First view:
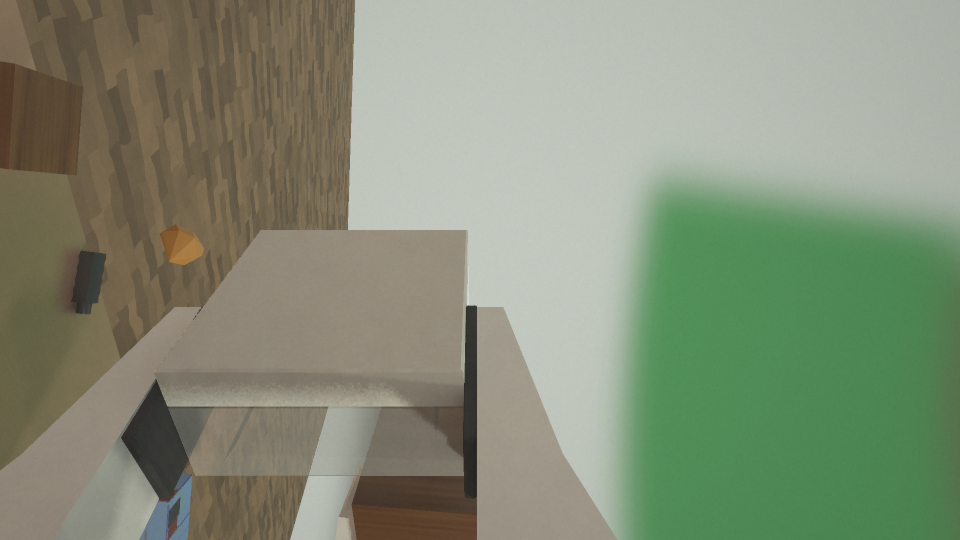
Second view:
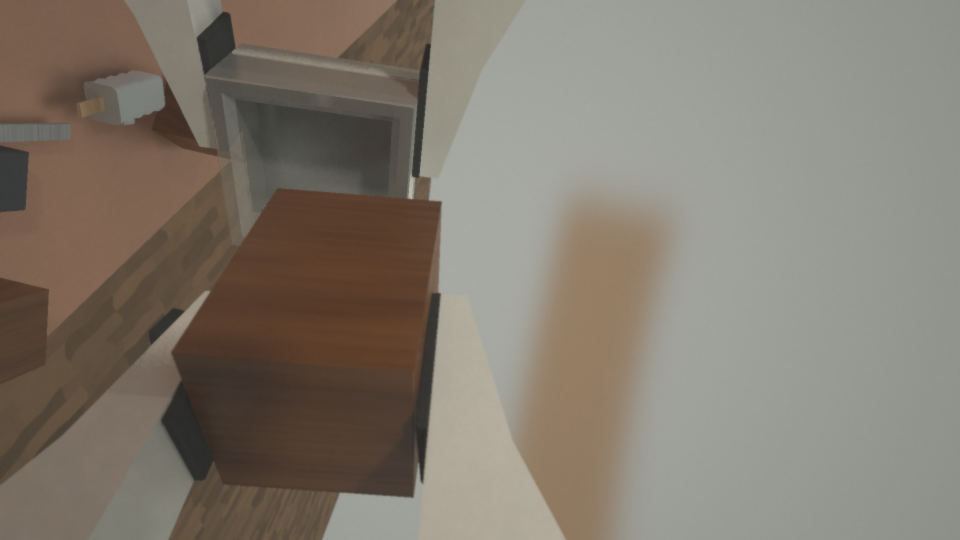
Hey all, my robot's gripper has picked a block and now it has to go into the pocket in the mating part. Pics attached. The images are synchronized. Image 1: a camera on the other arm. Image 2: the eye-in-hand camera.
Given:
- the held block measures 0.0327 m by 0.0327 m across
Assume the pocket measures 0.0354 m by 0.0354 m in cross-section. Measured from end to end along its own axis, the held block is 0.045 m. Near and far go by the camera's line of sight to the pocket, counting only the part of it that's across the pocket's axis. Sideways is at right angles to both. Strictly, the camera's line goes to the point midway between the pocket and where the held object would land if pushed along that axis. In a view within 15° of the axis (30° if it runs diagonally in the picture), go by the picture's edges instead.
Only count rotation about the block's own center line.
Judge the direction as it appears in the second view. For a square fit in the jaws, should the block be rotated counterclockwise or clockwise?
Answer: Counterclockwise
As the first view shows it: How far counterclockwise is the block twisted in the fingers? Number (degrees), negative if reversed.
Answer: 3
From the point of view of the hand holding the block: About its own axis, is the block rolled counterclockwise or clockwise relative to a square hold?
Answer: Clockwise
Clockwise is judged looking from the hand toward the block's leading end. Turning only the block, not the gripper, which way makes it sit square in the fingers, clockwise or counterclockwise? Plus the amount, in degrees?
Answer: 3 degrees counterclockwise
